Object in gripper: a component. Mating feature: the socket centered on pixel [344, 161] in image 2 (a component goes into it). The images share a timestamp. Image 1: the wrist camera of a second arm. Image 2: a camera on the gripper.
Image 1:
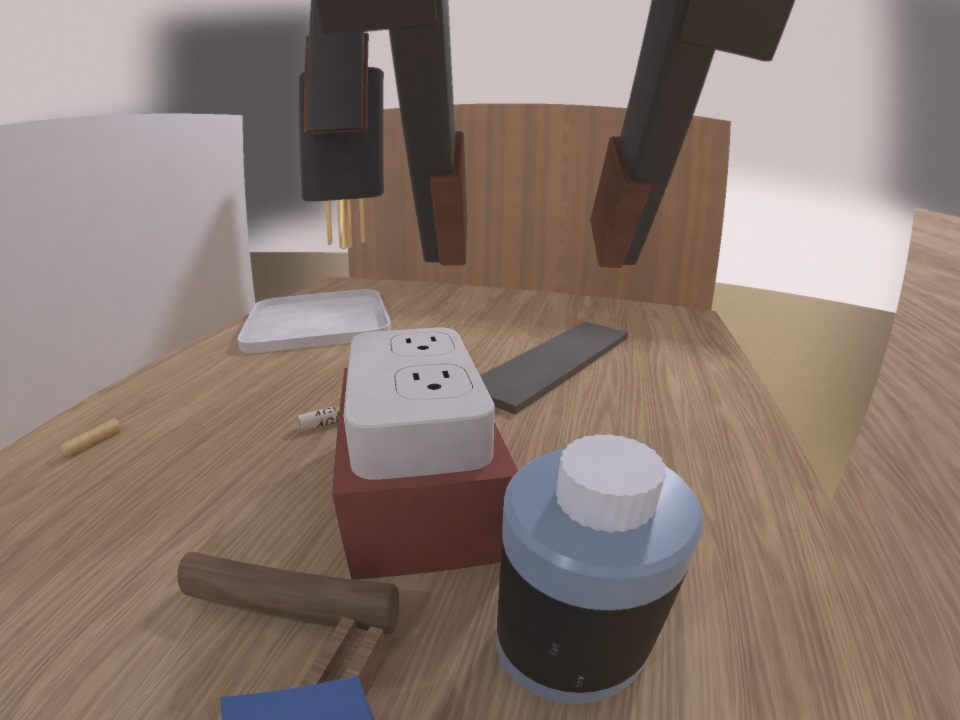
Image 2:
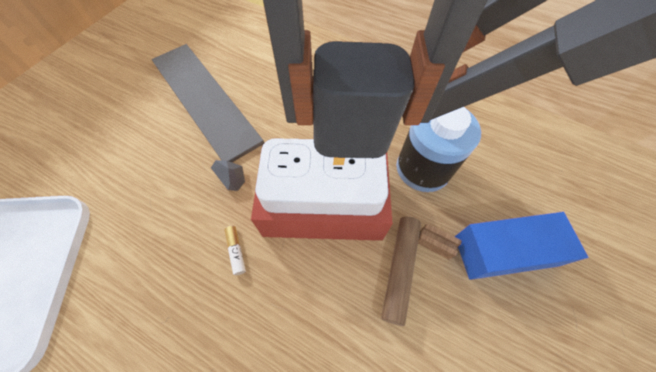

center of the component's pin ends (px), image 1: [346, 244]
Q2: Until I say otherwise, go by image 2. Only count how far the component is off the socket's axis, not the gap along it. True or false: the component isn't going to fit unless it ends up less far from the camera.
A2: False
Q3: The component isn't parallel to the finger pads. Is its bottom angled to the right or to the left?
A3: left
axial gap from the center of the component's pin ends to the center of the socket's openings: 57.5 mm
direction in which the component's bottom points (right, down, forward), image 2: [-0.04, 0.45, 0.89]
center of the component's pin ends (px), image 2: [347, 155]
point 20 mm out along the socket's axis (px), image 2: [345, 147]
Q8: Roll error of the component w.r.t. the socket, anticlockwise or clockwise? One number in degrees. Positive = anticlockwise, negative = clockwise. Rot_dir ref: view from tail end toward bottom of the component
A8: 2
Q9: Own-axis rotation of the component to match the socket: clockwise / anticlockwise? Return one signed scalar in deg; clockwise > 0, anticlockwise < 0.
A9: 2
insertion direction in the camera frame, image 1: [-0.02, 0.92, 0.39]
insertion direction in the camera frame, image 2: [0.00, 0.45, 0.89]
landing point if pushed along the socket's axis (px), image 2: [342, 197]
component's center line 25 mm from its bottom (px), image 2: [352, 127]
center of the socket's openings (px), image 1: [432, 380]
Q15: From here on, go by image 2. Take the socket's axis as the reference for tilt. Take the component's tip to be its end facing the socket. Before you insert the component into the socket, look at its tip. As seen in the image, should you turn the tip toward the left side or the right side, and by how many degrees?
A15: The right side, 3 degrees
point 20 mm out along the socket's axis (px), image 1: [431, 334]
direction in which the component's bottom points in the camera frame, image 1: [-0.02, 0.90, 0.43]
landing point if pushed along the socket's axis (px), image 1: [357, 384]
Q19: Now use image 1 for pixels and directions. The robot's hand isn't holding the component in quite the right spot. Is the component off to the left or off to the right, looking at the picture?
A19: It's off to the left.
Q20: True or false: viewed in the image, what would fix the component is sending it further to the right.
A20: True
